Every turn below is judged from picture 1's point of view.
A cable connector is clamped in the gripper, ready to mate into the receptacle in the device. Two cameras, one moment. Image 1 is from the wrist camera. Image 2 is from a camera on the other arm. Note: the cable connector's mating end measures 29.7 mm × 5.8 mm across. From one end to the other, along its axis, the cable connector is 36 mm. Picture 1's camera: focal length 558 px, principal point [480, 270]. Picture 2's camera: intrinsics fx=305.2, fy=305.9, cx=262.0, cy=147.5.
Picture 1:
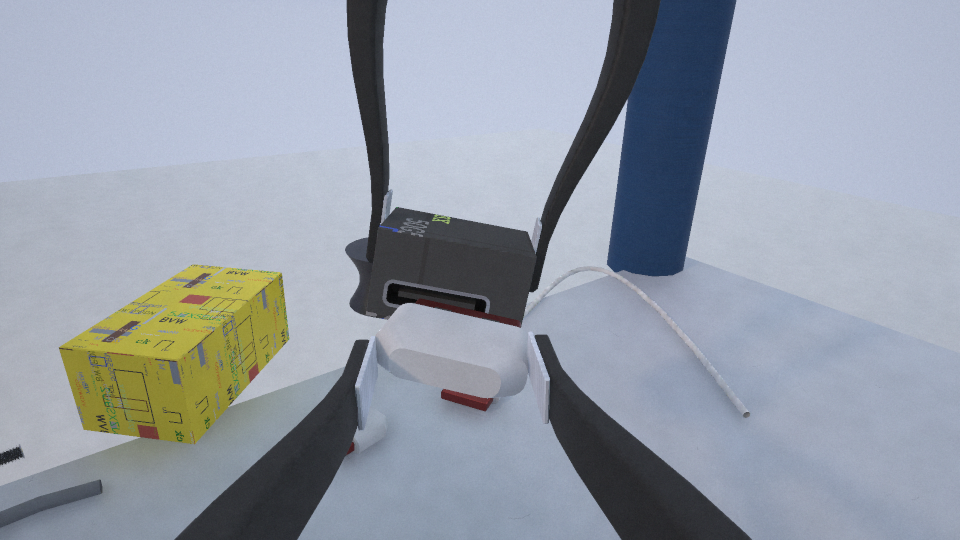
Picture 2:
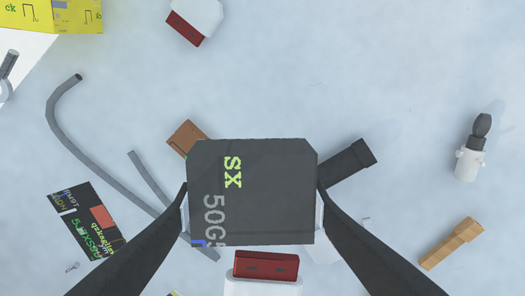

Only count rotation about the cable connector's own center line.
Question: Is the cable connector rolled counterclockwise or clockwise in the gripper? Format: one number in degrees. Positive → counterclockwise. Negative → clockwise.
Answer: -11
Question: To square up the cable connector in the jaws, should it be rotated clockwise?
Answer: No
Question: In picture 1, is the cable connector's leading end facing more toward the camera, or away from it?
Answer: Away
